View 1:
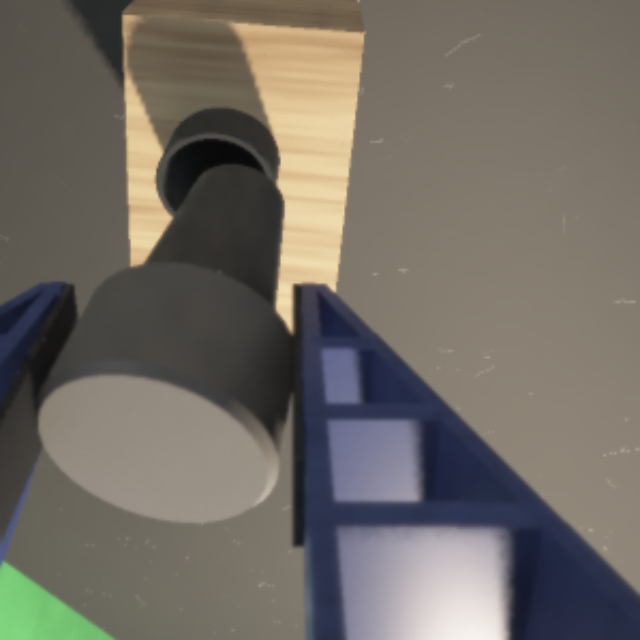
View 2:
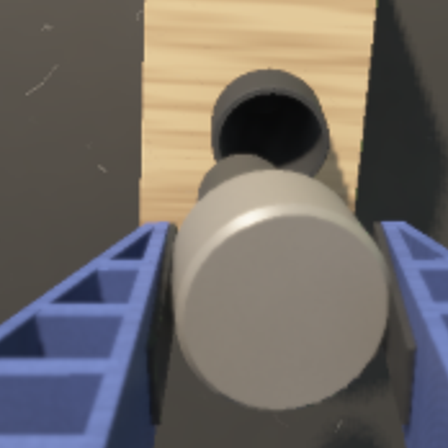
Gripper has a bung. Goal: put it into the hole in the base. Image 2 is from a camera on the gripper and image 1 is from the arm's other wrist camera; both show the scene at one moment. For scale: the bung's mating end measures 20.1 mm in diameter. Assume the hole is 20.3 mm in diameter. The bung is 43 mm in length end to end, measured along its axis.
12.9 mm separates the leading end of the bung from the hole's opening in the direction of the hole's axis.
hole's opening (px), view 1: x=215, y=186
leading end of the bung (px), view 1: x=238, y=202
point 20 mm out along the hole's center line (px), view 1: x=195, y=251
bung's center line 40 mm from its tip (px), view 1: x=160, y=429
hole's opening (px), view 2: x=271, y=142
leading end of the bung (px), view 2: x=241, y=196
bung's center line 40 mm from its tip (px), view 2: x=283, y=302
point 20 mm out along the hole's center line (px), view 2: x=279, y=189
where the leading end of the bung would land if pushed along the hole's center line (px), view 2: x=239, y=166
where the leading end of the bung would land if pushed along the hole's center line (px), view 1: x=247, y=164

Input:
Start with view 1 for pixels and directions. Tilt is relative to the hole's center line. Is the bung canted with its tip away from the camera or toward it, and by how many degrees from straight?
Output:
Tip toward the camera, 8°

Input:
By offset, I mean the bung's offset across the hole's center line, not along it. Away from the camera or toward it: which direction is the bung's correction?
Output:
Away from the camera.

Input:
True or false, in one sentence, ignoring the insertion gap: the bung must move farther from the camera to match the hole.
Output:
True, it must move farther from the camera.

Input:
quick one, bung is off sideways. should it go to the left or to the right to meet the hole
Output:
to the left

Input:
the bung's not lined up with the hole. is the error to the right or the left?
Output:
to the right

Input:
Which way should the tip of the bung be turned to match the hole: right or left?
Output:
Left

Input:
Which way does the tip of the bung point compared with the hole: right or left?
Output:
Right

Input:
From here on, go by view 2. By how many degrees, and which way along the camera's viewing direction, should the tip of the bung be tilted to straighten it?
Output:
6° toward the camera

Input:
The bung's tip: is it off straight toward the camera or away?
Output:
Away, by 6°.
